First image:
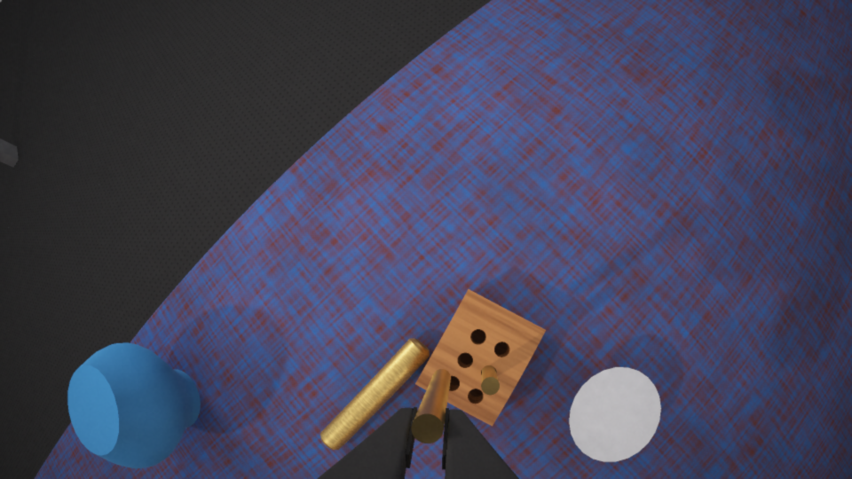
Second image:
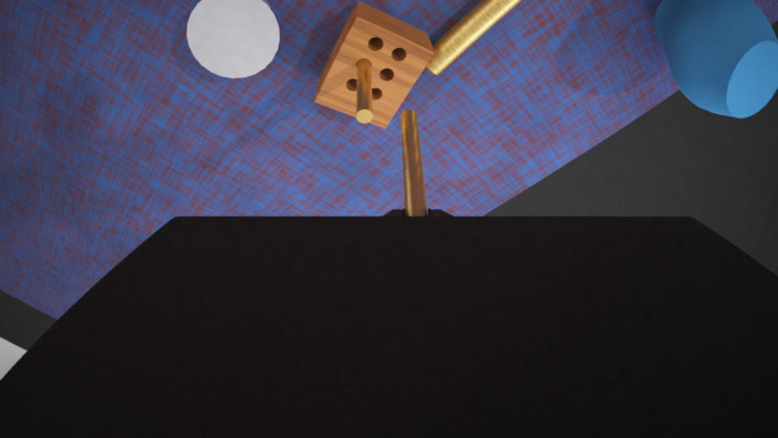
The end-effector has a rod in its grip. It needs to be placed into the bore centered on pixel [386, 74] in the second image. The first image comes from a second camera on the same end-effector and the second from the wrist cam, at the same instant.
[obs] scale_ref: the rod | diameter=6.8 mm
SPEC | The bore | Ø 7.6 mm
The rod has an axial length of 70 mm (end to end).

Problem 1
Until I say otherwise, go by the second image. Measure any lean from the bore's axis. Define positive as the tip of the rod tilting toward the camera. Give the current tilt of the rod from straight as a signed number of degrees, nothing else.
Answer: -3
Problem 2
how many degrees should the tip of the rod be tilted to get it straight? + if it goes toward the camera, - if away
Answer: +3°
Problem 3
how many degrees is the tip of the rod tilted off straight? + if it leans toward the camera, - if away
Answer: -3°
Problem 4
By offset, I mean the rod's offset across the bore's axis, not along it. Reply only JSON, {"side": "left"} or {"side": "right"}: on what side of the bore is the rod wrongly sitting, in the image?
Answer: {"side": "right"}
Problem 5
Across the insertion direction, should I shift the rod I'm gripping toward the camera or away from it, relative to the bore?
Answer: I should shift it away from the camera.
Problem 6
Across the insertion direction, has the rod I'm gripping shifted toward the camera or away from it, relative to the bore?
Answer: It has shifted toward the camera.
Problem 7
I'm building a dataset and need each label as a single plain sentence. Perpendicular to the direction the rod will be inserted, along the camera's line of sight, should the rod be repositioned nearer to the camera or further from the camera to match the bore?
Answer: It should be repositioned further from the camera.
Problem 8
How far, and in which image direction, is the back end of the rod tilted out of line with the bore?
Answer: 3° to the left
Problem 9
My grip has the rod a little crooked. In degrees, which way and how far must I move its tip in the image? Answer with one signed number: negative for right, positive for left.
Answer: 3°
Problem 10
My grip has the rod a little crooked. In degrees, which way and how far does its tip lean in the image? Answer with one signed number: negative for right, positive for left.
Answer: -3°
